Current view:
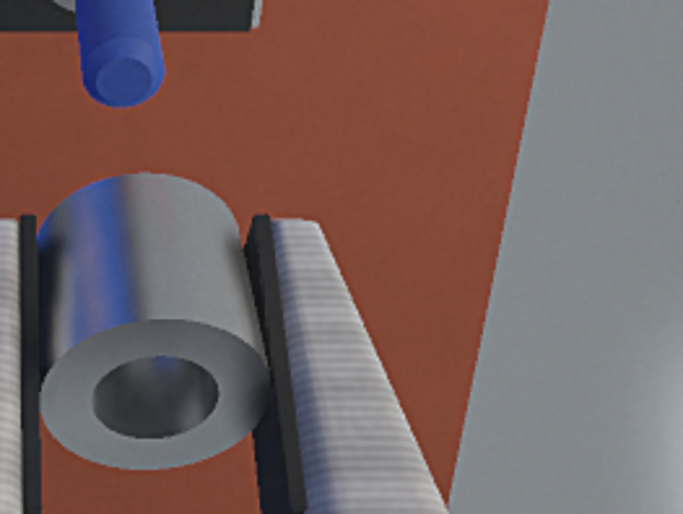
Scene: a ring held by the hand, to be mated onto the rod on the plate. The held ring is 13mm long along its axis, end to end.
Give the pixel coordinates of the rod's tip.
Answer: (124, 81)
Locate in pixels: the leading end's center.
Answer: (136, 249)
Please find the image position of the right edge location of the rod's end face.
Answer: (151, 77)
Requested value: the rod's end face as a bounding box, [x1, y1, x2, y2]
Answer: [96, 57, 151, 104]
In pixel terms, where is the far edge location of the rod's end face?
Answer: (126, 103)
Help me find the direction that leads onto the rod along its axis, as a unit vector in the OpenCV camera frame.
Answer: [0.00, -0.67, 0.75]
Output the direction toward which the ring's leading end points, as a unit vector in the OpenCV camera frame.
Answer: [-0.01, -0.69, 0.72]
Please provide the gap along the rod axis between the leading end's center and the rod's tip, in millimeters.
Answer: 14.3
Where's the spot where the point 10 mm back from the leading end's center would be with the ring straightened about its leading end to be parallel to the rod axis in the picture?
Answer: (149, 357)
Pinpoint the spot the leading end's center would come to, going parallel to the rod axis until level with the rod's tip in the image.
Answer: (120, 123)
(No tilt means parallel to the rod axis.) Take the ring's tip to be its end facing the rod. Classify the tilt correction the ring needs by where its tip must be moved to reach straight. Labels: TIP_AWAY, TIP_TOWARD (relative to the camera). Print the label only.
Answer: TIP_AWAY
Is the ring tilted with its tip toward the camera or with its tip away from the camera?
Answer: It's tilted 2° with its tip toward the camera.
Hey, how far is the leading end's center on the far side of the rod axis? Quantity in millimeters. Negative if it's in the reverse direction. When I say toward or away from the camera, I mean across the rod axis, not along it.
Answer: +3.7
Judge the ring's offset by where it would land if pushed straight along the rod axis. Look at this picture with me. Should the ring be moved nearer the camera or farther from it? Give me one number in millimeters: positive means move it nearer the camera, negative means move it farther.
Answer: +3.7 mm
